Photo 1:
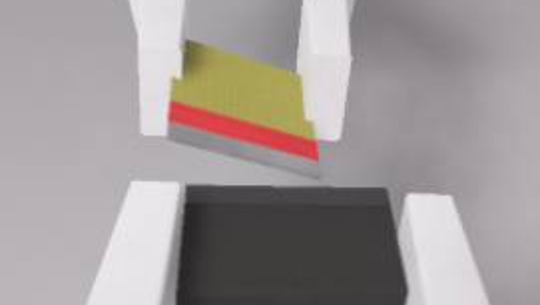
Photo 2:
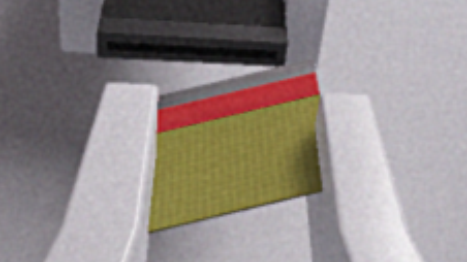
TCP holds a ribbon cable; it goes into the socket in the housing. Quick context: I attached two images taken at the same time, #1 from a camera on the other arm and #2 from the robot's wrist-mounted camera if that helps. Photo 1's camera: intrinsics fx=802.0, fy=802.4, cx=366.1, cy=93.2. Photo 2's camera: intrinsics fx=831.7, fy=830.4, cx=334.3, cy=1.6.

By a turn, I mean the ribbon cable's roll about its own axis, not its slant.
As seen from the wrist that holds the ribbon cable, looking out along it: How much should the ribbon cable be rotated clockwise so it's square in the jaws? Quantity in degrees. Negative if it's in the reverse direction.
+19

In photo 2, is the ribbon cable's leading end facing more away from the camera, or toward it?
Away

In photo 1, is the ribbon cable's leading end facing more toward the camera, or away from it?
Toward

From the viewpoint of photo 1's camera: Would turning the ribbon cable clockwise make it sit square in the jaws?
No

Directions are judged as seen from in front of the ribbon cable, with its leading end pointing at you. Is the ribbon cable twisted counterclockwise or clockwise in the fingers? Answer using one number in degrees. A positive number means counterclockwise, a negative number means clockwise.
-19
